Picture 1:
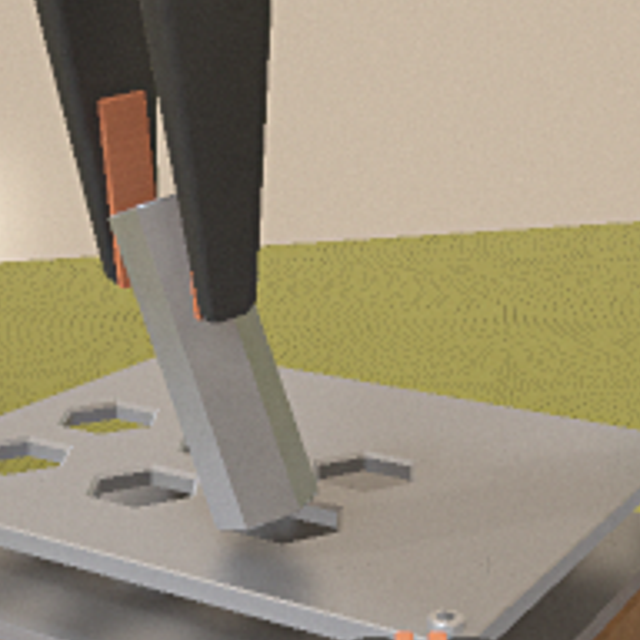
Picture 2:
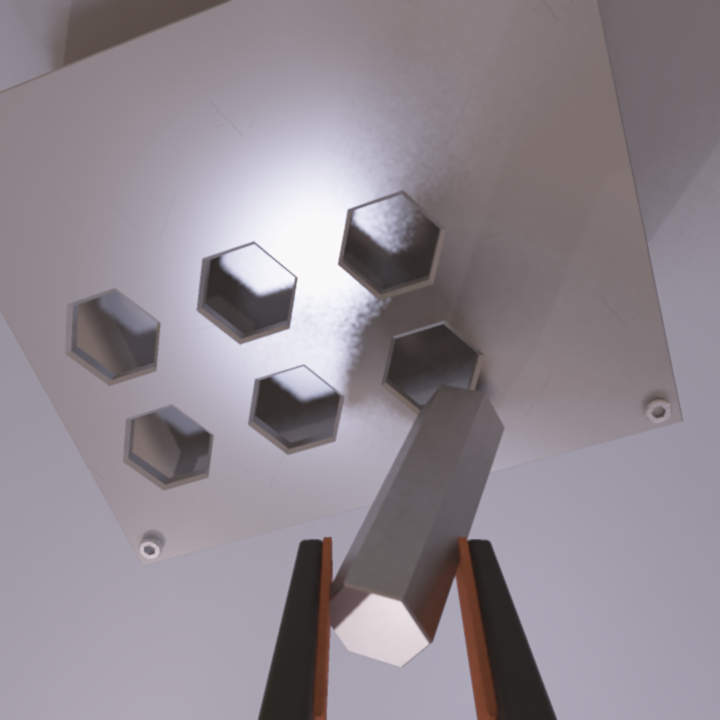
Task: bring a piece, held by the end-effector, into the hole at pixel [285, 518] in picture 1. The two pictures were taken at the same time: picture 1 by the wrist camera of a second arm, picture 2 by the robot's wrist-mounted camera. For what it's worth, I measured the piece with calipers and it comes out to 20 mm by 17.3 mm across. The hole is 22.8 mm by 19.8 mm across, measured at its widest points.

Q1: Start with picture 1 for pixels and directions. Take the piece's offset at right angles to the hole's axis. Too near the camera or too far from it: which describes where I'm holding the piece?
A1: Too near the camera.

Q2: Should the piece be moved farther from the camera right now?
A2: Yes

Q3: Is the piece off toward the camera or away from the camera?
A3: toward the camera

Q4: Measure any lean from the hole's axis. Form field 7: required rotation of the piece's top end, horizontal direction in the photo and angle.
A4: Right, 19°

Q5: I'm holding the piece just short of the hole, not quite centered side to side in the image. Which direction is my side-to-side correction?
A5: Rightward.

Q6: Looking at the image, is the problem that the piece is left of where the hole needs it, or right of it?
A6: It's left of it.

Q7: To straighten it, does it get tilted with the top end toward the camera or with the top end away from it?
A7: Top toward

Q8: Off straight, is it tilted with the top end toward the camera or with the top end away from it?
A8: Top away

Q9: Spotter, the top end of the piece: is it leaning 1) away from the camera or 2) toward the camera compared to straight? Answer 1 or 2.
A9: 1
